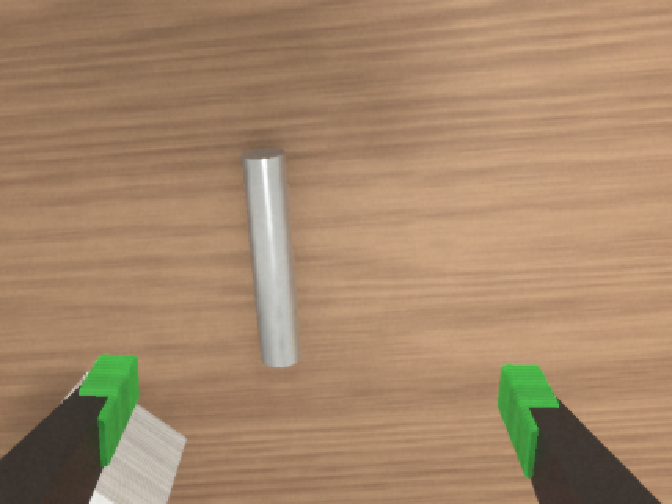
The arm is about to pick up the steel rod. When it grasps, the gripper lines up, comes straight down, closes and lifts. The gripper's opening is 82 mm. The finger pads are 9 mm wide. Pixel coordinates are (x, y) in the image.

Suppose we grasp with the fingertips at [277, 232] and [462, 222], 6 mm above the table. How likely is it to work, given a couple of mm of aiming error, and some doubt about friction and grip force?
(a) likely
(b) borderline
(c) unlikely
c
